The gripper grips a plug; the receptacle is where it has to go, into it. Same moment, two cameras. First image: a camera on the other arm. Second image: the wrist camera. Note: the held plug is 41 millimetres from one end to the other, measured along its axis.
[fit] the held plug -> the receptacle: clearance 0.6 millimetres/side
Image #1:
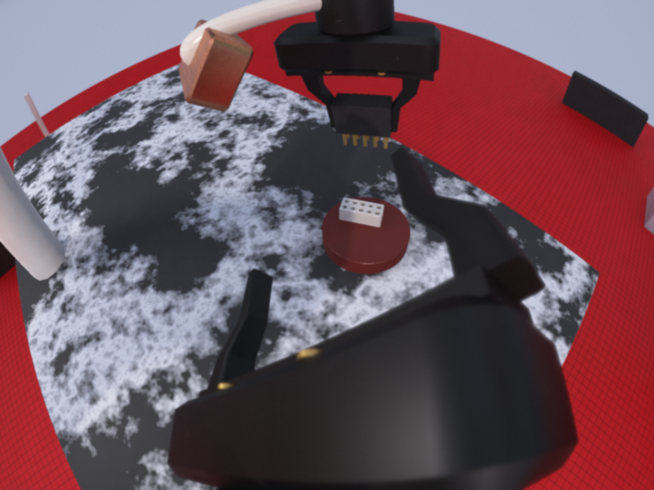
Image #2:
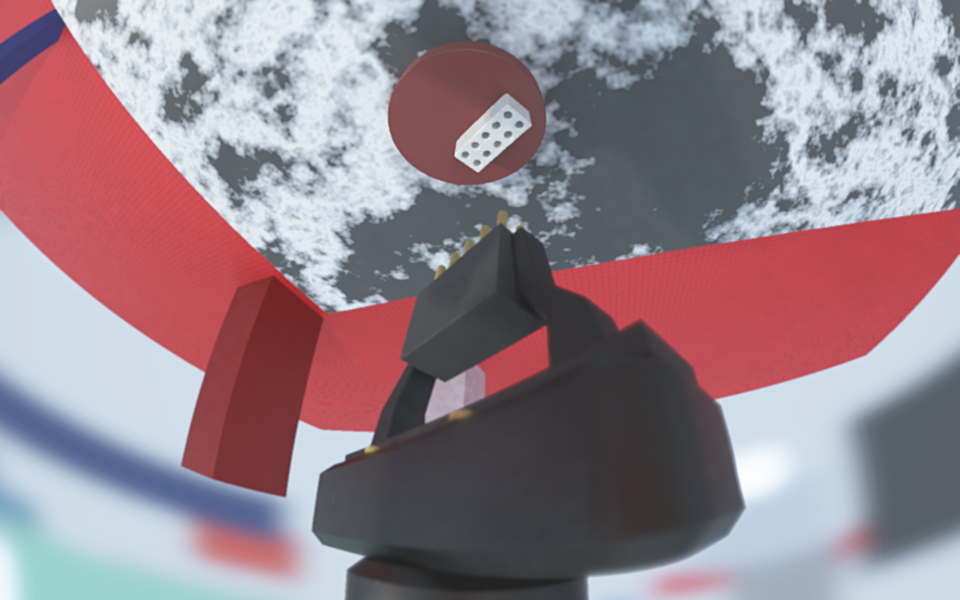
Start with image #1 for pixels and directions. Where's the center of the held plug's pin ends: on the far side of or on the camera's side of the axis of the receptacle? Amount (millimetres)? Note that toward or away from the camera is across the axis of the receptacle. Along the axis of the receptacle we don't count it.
5 mm to the camera's side

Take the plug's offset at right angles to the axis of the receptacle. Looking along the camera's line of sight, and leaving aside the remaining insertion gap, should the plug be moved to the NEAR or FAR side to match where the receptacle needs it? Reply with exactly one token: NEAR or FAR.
FAR

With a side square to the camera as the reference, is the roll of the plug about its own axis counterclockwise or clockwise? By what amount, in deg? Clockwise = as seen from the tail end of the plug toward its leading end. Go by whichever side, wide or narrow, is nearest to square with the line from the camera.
14 deg clockwise

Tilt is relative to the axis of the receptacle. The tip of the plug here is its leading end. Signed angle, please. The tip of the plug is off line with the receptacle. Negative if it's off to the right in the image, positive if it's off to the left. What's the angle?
-7°

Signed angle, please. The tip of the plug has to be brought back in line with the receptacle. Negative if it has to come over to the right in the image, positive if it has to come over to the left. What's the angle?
7°

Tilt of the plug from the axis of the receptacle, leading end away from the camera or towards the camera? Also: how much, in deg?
8 deg away

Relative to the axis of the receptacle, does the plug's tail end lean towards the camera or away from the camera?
Towards

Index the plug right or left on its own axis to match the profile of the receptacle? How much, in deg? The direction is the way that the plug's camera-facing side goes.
0 deg
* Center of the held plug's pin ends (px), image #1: (366, 142)
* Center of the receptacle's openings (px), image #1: (362, 206)
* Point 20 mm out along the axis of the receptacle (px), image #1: (363, 191)
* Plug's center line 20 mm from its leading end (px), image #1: (364, 122)
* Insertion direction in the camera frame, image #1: [0.03, 0.62, 0.79]
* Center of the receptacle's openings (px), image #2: (491, 140)
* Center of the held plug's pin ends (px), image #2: (478, 249)
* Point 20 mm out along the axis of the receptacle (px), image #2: (491, 161)
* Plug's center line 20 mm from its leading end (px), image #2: (473, 290)
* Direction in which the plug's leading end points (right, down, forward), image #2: [0.08, -0.72, 0.69]
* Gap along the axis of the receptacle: 79 mm
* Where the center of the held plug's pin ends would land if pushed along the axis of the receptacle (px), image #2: (483, 135)
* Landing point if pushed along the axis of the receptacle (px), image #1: (361, 210)

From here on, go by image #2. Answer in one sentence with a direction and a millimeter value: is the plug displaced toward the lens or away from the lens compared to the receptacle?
It is displaced 3 mm toward the lens.

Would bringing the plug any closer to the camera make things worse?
Yes

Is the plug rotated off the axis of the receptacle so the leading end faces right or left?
Right

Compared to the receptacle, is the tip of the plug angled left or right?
Right.
